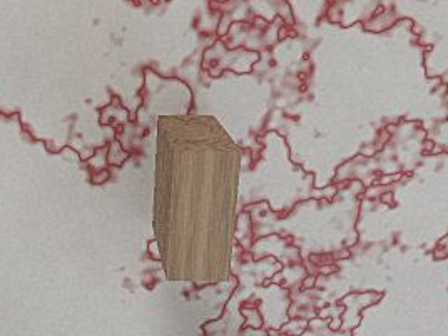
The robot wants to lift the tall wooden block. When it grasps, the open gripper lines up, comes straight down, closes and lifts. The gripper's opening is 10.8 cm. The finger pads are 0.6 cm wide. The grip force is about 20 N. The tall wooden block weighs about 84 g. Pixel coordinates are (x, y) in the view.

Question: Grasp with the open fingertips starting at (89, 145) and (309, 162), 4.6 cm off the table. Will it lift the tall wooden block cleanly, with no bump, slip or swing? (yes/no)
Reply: yes
